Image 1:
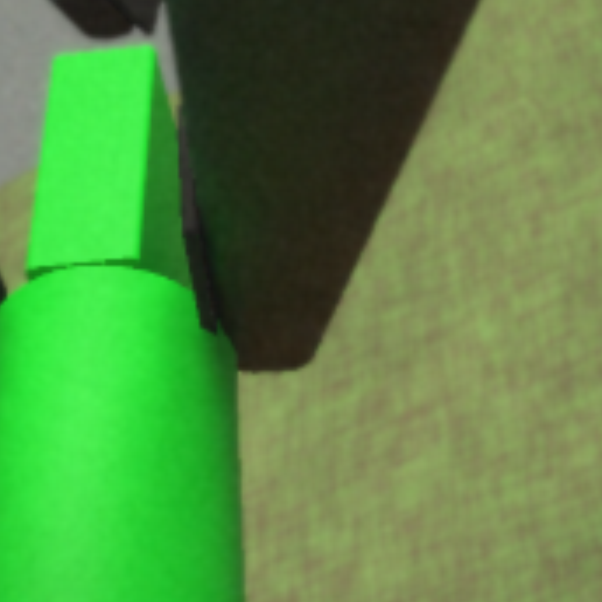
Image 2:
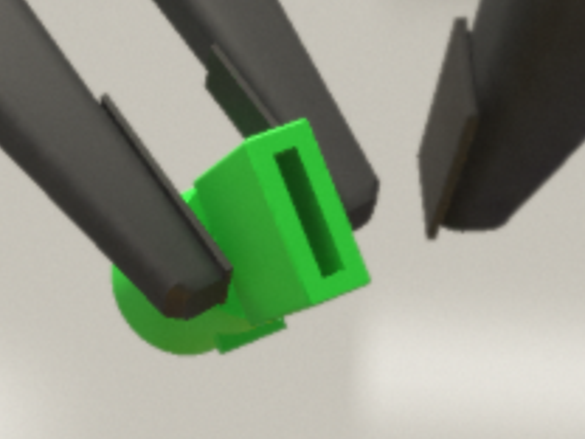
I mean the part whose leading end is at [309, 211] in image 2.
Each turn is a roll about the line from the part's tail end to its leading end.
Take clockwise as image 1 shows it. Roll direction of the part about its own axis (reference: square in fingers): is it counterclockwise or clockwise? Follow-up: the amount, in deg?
counterclockwise, 6 degrees
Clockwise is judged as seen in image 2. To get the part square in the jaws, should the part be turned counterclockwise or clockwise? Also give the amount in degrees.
counterclockwise, 6 degrees
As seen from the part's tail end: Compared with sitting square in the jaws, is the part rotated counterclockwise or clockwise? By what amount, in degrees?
counterclockwise, 6 degrees
